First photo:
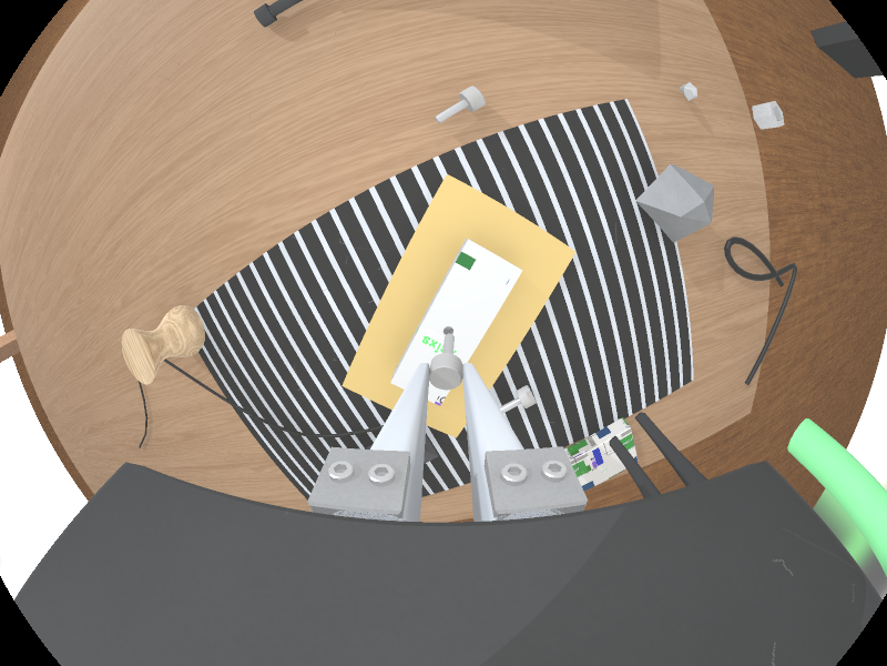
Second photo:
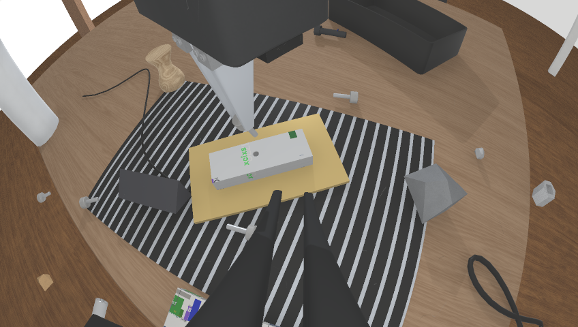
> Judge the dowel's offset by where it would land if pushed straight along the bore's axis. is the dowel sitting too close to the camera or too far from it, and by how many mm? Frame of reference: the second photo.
too far from the camera, 2.2 mm
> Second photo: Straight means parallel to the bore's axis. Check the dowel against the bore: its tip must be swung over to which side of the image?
Left
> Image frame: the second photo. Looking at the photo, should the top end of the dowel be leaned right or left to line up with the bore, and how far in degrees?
Right, 17°
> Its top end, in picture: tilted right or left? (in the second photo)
left
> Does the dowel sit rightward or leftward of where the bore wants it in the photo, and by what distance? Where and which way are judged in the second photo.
Rightward, 5.1 mm
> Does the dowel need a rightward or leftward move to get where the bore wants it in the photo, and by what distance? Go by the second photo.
Leftward, 5.1 mm
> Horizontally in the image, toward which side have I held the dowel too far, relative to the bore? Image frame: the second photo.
The right.
